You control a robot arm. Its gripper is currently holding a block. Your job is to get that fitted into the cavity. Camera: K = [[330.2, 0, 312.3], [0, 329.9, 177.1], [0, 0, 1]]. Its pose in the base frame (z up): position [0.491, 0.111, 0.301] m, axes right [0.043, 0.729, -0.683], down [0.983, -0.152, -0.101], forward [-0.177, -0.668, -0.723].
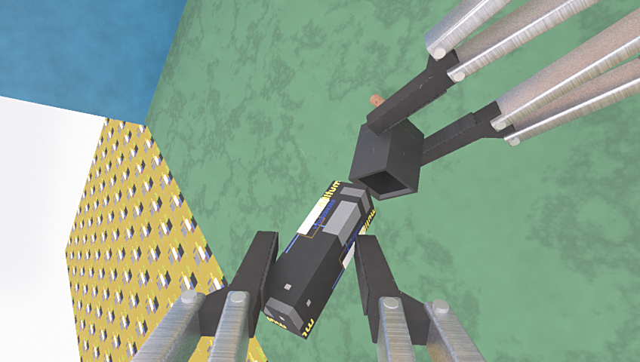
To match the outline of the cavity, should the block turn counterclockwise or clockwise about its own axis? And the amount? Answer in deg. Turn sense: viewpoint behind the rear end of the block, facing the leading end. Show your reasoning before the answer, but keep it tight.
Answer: Across its leading end, its midline runs from [338, 194] to [372, 200]
Matched to the cavity, that would run from [341, 199] to [368, 194]
So it's rolled about 24° clockwise
So: 24° counterclockwise

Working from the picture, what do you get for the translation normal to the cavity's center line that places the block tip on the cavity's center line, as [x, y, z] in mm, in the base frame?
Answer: [7.0, 2.9, -14.8]

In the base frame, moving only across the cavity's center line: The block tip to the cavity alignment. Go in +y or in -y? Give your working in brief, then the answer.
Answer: Move right ≈ 12.3 mm, along [0.26, 0.79, -0.55]
Move away from the camera ≈ 11.2 mm, along [0.34, -0.61, -0.71]
y: 12.3 × 0.79 + 11.2 × -0.61 = 2.9 mm
So: +y

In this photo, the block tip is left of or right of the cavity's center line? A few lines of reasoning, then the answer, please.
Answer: Leading end at [354, 196], cavity at [382, 185]
Gap along the axis ≈ 15.1 mm
Pushed straight in, it lands at [360, 170]
Its miss has a component of 24.2 px left
Scale that way ≈ 1.97 px/mm
Offset = 24.2 / 1.97 = 12.3 mm
So: Left

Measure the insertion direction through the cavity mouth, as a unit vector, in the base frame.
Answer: [-0.91, 0.00, -0.43]

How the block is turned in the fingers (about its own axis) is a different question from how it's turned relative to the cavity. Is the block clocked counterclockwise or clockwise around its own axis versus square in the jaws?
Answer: Counterclockwise

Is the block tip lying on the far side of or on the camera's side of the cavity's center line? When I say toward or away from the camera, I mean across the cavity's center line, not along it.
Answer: Camera's side

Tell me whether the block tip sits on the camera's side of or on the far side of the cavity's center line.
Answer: Camera's side

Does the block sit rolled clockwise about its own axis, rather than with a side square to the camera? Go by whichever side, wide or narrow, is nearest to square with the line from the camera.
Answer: No

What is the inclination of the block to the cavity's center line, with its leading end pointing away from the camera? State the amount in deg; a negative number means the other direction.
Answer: 11

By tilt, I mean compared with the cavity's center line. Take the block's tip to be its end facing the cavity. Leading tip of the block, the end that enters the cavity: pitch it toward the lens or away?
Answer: Toward the lens

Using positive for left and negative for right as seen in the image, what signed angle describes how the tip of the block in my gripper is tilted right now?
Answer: -15°

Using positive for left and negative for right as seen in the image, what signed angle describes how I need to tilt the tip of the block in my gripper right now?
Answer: 15°

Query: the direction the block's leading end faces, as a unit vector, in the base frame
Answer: [-0.73, 0.09, -0.68]
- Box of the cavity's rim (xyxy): [356, 172, 408, 197]
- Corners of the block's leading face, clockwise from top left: [333, 180], [367, 185], [376, 213], [343, 206]
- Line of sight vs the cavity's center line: 61°
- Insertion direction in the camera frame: [0.25, -0.85, 0.47]
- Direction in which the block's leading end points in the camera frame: [0.50, -0.66, 0.56]
